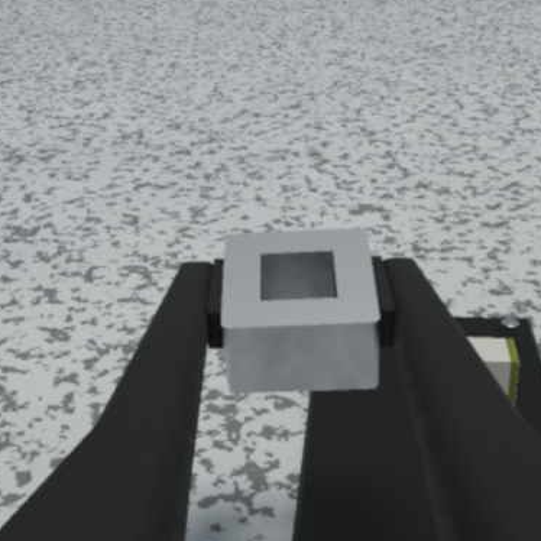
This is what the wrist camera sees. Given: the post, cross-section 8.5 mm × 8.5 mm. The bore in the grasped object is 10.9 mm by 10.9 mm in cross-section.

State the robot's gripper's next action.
Tilt the grasped object's rear end 14 degrees to the far side, pivoting on its leading end. Twist it 6 degrees clockwise, as seen from its rear end. Move the grasped object 30.8 mm right and 24.5 mm to the far side. Then guide it straight on.
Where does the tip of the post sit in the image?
[490, 349]
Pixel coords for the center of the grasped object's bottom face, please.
[300, 341]
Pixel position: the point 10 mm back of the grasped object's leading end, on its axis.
[298, 291]
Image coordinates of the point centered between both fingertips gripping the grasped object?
[297, 274]
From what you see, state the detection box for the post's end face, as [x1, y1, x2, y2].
[464, 337, 518, 362]
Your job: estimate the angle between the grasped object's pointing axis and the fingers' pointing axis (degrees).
76 degrees
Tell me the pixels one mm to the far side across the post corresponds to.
2.8
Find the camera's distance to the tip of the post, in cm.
17.5 cm
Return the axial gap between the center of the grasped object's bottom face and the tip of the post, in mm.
13.0 mm
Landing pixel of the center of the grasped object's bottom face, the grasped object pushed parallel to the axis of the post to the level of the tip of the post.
[301, 413]
